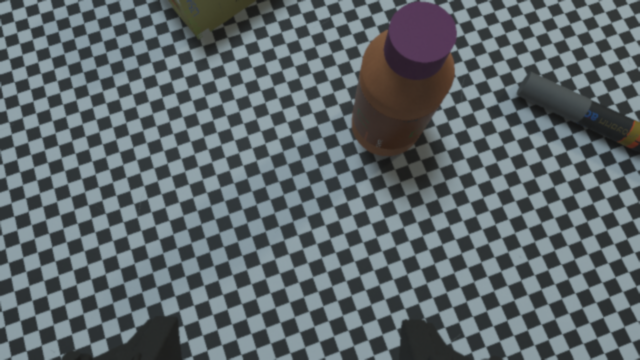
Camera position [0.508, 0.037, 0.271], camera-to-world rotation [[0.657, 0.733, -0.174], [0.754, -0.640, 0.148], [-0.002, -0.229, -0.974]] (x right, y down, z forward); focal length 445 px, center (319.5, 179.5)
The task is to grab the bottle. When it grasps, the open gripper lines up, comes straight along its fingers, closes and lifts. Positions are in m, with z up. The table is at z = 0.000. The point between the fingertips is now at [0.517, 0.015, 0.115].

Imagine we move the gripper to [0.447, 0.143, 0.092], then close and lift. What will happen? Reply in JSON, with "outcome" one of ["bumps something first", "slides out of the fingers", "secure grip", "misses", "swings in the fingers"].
{"outcome": "secure grip"}

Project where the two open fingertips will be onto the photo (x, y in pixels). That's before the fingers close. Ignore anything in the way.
[330, 20] and [490, 21]
